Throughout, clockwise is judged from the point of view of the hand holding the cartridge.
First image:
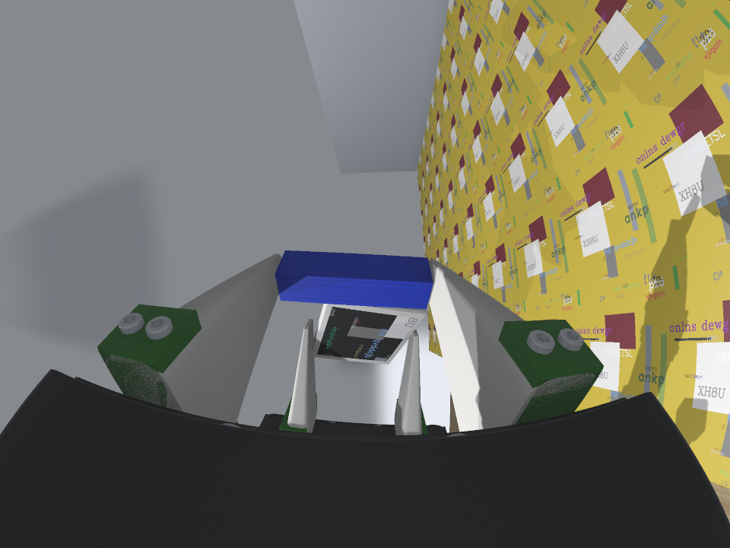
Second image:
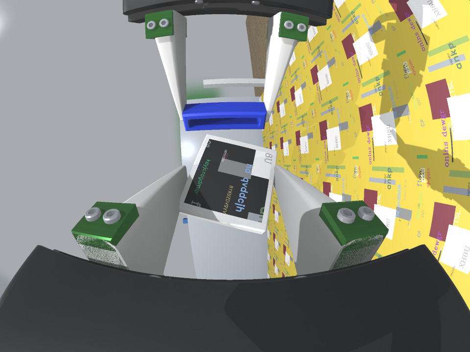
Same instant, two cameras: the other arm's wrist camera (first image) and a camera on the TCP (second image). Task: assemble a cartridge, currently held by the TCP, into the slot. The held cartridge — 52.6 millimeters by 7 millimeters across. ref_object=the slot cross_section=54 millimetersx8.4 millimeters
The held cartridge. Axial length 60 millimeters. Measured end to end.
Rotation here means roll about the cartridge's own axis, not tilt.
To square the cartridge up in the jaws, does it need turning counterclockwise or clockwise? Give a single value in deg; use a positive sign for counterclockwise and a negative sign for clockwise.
5
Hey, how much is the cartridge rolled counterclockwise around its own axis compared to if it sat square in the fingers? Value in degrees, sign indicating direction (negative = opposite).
-5
